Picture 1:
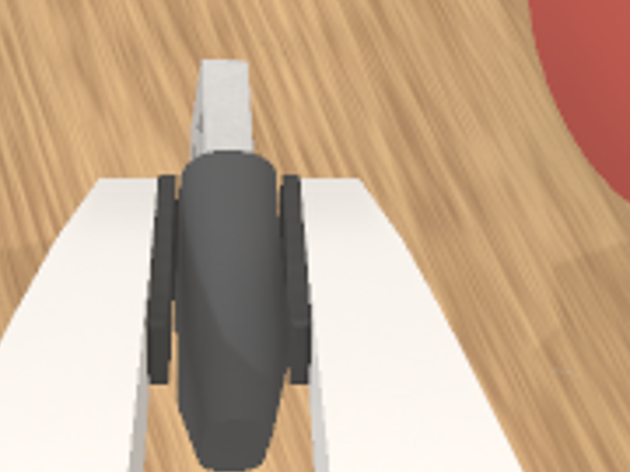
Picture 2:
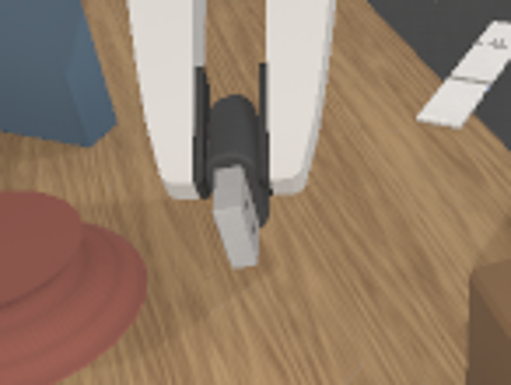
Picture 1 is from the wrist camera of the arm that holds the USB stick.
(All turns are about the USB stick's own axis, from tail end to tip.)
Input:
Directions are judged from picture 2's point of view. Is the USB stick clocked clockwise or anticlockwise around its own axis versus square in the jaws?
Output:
Anticlockwise
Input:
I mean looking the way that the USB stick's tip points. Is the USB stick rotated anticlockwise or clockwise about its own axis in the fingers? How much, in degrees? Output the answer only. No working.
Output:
Clockwise, 6°
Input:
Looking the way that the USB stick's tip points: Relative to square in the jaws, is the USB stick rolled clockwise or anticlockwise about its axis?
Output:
Clockwise
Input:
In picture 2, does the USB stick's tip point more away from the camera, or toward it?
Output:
Toward
